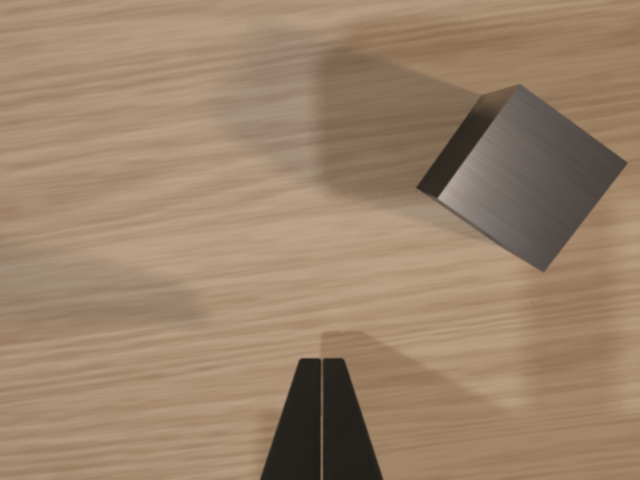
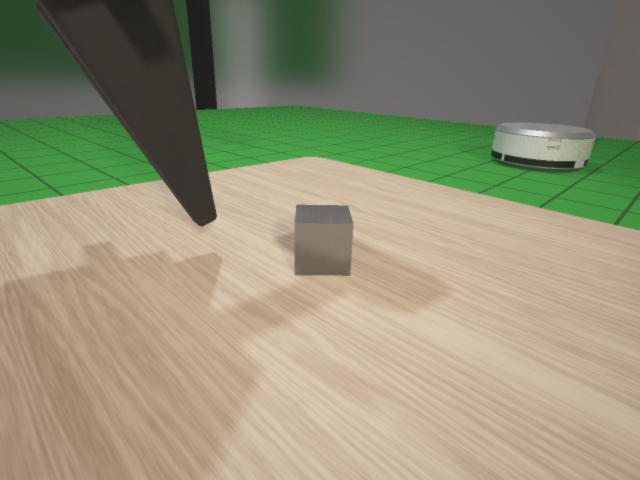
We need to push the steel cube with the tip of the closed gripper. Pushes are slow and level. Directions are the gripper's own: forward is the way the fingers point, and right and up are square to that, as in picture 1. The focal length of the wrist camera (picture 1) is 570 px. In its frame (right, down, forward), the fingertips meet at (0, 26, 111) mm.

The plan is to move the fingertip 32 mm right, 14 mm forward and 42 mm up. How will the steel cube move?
It slides, and turns clockwise by about 45° (seen from above).

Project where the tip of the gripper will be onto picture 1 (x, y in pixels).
(498, 144)

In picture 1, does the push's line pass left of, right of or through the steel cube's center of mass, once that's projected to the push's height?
Left of it
